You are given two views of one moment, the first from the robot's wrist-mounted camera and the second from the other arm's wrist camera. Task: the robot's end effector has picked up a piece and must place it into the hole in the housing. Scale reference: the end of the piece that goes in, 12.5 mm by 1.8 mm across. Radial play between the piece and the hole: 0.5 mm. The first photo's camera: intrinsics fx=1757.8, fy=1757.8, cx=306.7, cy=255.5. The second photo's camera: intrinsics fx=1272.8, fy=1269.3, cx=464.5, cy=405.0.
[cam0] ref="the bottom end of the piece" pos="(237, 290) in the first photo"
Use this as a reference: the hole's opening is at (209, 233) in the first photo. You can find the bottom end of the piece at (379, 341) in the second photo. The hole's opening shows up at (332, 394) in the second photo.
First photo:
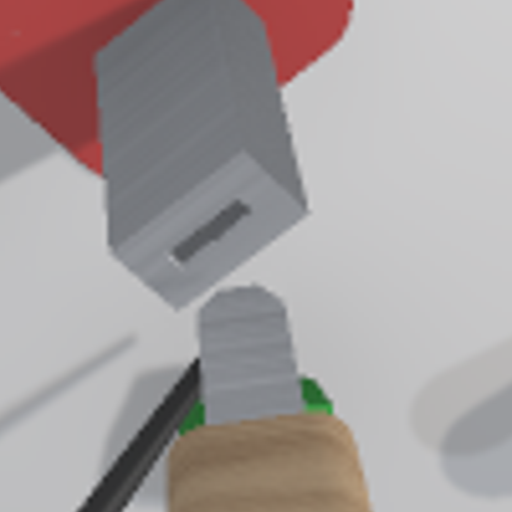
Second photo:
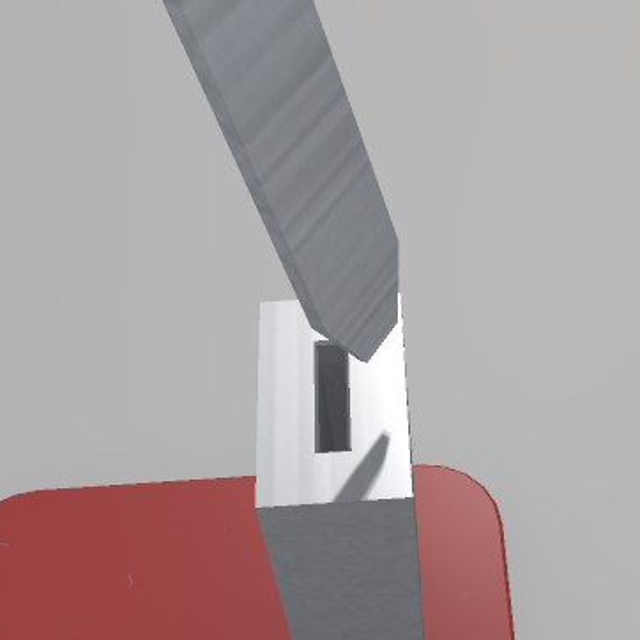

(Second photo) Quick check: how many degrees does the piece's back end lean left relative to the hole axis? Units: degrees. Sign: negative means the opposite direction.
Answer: 11
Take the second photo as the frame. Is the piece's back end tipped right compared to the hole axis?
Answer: no
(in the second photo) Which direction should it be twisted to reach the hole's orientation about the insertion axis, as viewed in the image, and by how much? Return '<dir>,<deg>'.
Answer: counterclockwise,34
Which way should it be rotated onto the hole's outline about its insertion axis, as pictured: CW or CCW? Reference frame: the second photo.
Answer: CCW
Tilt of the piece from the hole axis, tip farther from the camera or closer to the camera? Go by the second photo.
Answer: closer
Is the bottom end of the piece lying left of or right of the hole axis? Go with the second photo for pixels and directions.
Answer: right
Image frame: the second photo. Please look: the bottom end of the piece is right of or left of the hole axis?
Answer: right
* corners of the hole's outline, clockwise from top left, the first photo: (168, 254), (238, 201), (250, 212), (181, 265)
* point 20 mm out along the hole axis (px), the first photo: (222, 315)
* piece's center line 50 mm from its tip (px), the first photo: (260, 454)
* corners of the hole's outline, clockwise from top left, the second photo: (317, 343), (344, 341), (347, 448), (318, 450)
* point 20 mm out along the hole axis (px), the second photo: (312, 266)
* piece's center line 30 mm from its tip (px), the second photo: (278, 90)
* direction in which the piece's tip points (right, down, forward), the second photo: [0.22, 0.64, 0.74]
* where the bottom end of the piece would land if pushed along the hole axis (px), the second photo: (384, 392)
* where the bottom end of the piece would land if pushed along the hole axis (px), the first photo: (231, 255)
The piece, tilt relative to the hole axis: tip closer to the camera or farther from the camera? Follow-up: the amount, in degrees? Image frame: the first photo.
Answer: farther, 14 deg
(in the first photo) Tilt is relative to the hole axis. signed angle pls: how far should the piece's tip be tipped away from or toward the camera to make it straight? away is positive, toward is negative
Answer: -14°
